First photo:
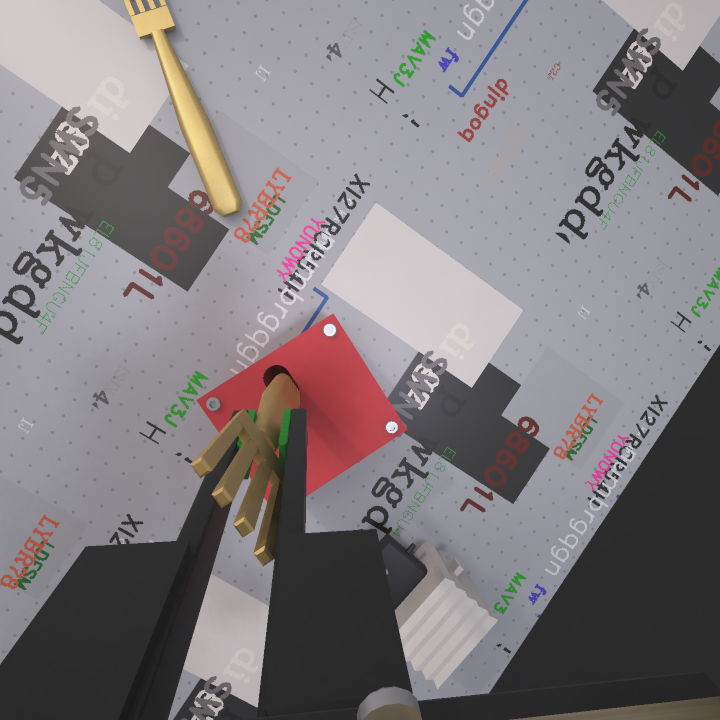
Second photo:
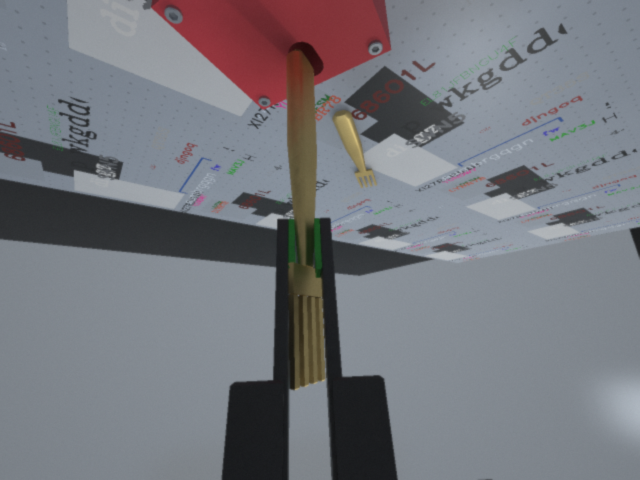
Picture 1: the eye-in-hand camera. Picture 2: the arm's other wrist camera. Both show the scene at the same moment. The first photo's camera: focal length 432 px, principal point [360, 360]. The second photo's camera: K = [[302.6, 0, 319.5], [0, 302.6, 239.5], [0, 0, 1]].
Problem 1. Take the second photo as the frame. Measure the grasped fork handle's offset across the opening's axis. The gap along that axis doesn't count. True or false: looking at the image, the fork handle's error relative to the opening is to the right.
False
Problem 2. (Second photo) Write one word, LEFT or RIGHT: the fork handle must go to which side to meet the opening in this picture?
RIGHT
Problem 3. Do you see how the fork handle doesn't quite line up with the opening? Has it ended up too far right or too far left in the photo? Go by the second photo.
It's ended up too far left.
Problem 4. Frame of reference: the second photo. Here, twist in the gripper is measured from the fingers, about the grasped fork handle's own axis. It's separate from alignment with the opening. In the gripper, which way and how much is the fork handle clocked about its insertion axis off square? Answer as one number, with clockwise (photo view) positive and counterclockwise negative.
-32°
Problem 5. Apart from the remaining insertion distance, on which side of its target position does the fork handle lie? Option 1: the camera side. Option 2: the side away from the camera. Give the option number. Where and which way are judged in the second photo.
1
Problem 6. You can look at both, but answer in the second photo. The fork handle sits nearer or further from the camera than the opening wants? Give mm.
Nearer, 1.4 mm.
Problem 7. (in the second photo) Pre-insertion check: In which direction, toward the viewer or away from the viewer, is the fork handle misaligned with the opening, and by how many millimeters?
Toward the viewer, 1.4 mm
